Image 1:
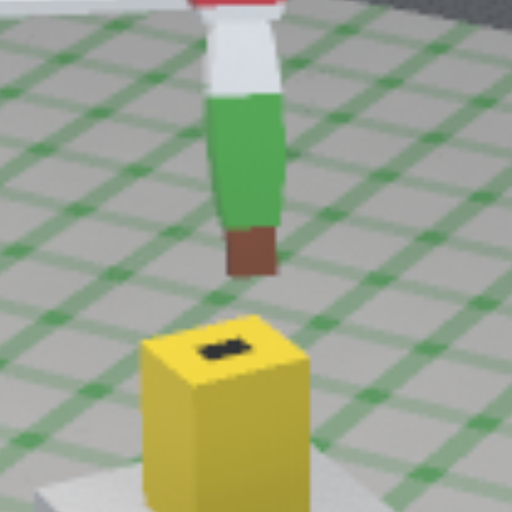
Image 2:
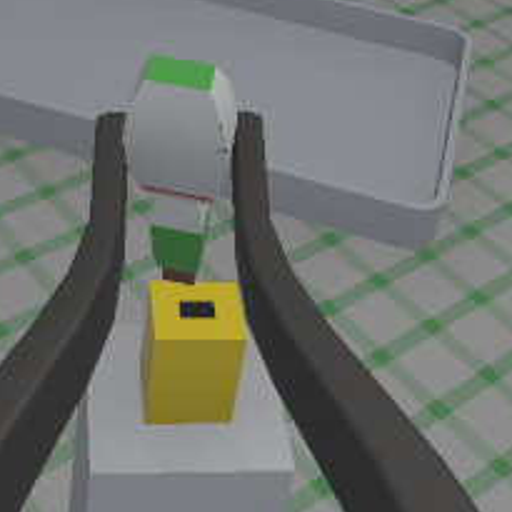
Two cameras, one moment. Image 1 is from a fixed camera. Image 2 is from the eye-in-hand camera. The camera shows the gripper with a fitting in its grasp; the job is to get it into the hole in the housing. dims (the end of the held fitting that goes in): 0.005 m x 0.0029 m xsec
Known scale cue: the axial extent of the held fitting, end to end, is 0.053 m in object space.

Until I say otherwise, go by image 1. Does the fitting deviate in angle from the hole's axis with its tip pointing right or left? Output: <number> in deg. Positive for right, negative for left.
2
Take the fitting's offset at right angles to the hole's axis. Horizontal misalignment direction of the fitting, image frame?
right
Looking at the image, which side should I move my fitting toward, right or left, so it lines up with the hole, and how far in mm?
Left, 3 mm
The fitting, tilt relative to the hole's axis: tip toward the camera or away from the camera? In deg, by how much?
toward, 20°
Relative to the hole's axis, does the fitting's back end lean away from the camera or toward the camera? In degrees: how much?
away, 20°
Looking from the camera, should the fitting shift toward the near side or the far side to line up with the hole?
Near side
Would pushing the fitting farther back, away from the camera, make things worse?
Yes
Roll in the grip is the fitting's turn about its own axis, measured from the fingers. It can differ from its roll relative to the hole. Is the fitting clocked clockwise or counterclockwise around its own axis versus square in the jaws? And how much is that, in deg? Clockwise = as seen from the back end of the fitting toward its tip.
clockwise, 13°
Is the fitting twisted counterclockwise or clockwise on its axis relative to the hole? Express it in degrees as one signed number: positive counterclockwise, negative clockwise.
-17
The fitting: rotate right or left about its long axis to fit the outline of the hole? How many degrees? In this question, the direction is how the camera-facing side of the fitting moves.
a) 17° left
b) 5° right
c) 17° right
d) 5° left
c
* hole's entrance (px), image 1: [224, 349]
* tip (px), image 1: [252, 275]
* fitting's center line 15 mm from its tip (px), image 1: [244, 132]
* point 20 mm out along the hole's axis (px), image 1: [222, 174]
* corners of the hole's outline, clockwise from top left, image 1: [193, 348], [239, 337], [256, 350], [209, 361]
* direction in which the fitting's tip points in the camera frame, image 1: [0.04, 0.97, 0.24]
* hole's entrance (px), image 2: [197, 309]
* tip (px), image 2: [180, 274]
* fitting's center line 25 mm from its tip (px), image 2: [180, 192]
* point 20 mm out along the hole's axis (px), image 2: [212, 213]
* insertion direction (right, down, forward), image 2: [-0.10, 0.84, 0.53]
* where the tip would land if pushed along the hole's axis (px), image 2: [174, 310]
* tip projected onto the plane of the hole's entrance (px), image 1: [253, 342]
